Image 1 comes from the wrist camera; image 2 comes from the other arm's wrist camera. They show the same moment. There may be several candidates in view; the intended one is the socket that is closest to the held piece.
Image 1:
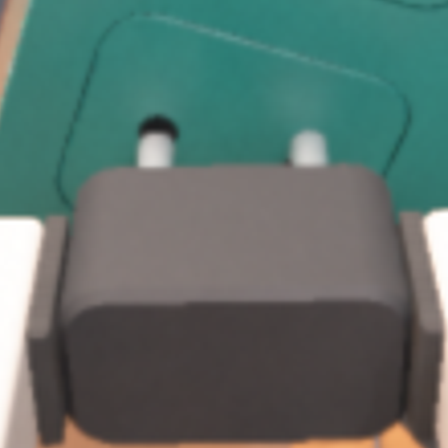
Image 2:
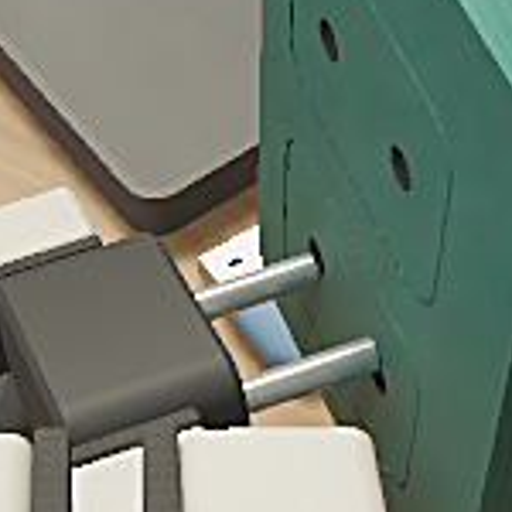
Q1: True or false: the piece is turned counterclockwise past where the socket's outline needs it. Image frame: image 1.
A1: True
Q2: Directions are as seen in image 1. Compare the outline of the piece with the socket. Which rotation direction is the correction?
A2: Clockwise
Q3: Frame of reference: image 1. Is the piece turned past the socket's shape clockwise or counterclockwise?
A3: counterclockwise
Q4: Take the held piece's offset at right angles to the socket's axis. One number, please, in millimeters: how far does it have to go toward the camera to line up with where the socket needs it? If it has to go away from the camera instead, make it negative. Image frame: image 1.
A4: -1.2 mm
